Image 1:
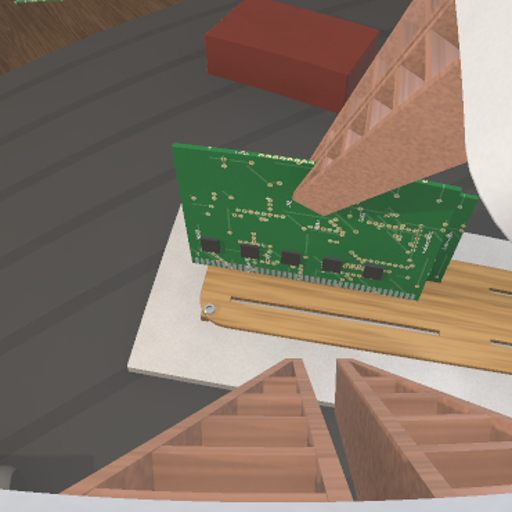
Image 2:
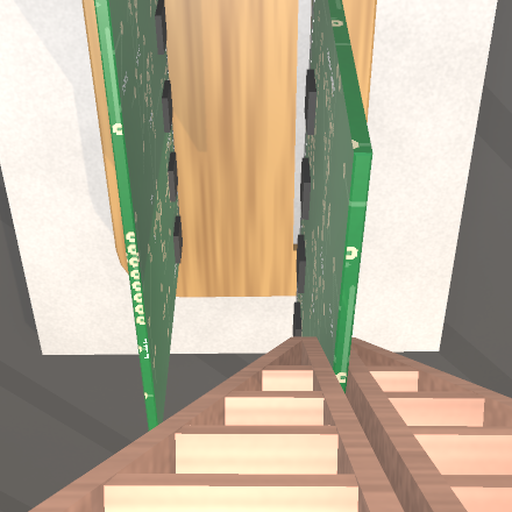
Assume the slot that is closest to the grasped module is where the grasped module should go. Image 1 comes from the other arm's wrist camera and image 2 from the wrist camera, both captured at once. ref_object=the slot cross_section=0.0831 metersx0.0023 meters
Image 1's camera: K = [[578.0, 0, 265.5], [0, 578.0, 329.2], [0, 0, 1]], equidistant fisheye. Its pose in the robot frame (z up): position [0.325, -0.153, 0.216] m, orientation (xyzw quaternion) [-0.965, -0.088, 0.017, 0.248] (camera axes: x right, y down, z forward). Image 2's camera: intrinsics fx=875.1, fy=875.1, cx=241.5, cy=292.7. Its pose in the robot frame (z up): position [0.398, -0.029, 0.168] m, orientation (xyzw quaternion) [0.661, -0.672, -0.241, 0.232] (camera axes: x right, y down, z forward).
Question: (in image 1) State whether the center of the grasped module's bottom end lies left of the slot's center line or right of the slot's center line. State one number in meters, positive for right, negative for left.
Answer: -0.0137
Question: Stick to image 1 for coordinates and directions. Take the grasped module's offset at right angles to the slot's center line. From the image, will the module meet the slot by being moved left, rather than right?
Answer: No
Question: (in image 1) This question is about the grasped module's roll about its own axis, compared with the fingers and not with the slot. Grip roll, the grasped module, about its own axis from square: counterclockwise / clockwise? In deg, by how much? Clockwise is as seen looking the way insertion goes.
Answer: 0°
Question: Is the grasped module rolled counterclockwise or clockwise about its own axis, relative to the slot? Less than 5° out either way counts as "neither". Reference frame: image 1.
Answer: neither
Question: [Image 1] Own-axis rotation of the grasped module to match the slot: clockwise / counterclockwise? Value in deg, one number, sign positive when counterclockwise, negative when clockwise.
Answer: +1
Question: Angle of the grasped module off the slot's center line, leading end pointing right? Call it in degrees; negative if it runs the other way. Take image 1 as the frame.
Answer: +1
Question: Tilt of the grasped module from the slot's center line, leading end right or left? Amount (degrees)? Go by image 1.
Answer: 1° right
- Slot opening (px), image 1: (335, 315)
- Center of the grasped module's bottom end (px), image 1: (304, 279)
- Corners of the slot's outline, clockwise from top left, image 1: (234, 296), (437, 330), (436, 335), (232, 301)
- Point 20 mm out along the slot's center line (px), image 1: (342, 287)
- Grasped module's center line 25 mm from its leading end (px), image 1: (308, 236)
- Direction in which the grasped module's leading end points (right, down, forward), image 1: [0.00, 0.49, 0.87]
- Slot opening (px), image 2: (303, 57)
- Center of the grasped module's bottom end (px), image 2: (306, 189)
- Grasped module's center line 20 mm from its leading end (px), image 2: (313, 263)
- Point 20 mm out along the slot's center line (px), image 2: (310, 111)
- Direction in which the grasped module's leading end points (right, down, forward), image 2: [0.01, -0.64, 0.77]
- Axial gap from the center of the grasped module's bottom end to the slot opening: 0.0208 m
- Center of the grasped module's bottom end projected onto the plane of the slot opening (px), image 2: (301, 128)
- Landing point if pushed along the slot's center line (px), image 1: (300, 309)
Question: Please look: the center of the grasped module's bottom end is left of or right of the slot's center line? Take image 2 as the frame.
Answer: Left
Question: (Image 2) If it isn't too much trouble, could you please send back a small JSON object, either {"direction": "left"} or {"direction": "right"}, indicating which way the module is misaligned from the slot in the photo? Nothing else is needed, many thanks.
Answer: {"direction": "left"}
